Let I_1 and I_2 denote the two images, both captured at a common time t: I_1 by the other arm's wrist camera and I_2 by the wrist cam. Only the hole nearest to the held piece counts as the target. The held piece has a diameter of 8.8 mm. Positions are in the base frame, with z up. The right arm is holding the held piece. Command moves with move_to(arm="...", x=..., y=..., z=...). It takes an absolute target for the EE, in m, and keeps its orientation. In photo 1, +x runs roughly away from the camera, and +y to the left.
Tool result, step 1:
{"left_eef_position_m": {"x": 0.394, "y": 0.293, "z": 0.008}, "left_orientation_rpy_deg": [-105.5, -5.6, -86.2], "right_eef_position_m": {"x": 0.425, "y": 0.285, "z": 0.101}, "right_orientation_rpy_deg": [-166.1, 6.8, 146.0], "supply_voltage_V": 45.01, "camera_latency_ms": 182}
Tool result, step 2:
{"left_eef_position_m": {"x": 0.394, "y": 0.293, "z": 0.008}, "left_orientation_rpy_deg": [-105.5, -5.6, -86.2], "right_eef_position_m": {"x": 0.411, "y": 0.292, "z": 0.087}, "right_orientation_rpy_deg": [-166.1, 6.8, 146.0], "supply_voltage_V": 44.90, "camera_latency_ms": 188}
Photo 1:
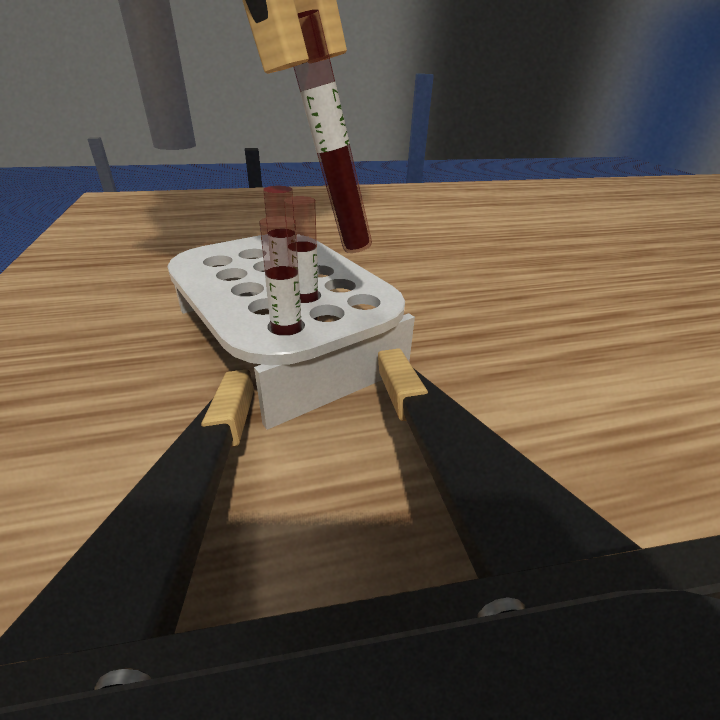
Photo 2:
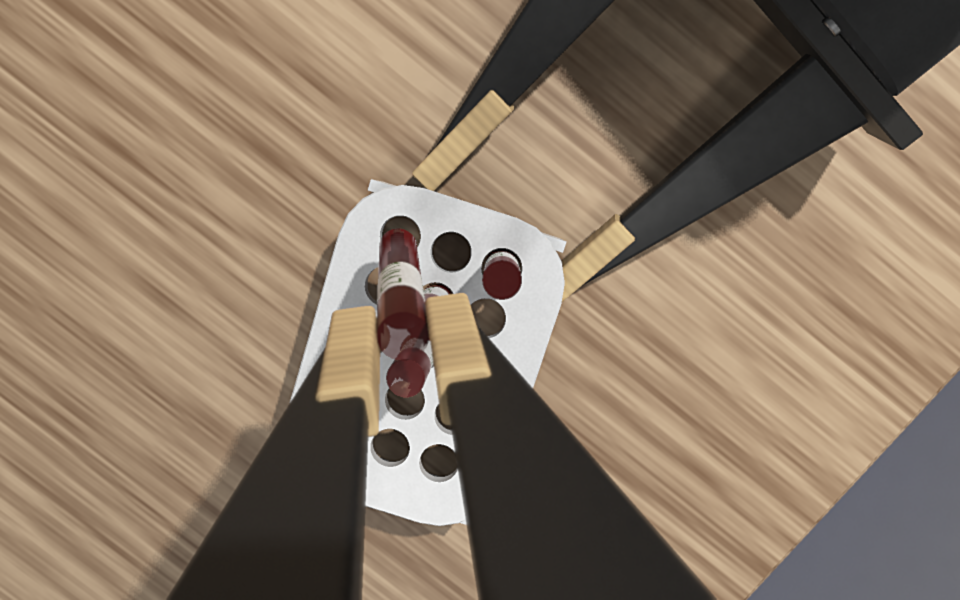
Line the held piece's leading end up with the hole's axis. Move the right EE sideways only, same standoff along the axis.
move_to(arm="right", x=0.411, y=0.290, z=0.087)

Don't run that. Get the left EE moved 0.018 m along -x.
move_to(arm="left", x=0.376, y=0.293, z=0.008)
